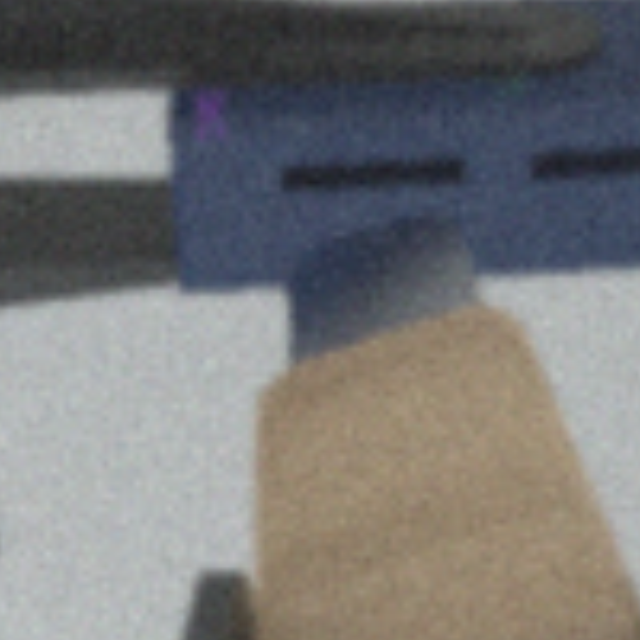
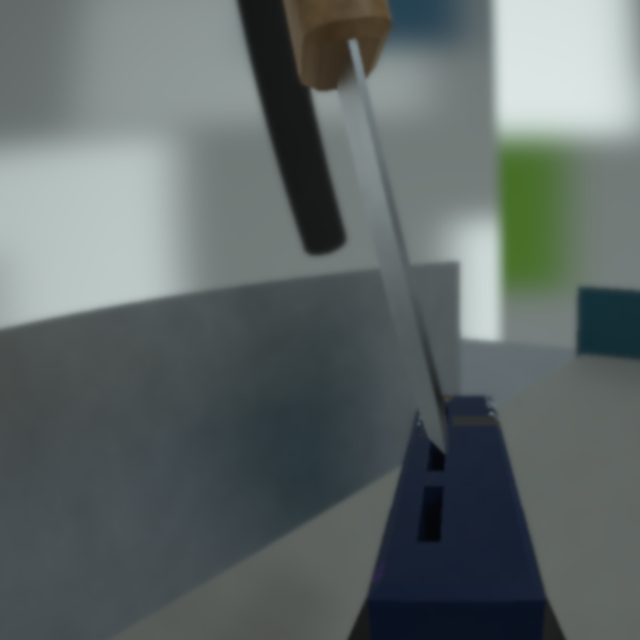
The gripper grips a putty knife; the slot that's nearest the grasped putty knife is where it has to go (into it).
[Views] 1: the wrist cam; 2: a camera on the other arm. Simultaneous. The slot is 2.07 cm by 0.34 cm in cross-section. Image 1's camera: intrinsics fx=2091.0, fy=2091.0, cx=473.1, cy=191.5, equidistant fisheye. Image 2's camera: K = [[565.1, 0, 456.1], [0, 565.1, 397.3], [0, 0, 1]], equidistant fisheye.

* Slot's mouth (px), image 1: (374, 174)
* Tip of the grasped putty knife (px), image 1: (367, 231)
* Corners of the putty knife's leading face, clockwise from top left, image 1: (318, 246), (415, 212), (416, 217), (319, 250)
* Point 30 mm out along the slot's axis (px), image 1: (393, 304)
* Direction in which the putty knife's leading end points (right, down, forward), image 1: [-0.09, -0.22, 0.97]
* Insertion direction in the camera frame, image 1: [-0.10, -0.43, 0.90]
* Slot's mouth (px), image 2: (431, 511)
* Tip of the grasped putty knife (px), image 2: (438, 445)
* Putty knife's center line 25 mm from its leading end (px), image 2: (396, 278)
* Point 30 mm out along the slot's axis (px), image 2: (429, 318)
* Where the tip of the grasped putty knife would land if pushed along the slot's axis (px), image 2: (439, 515)
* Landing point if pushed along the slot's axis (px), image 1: (361, 185)
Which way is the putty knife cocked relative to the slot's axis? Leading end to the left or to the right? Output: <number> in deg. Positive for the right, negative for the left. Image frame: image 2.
13
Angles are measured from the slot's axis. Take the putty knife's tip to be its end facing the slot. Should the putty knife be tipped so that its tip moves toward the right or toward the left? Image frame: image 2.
Its tip should move toward the left.
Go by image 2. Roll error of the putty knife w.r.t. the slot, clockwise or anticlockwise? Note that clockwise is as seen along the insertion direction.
Anticlockwise
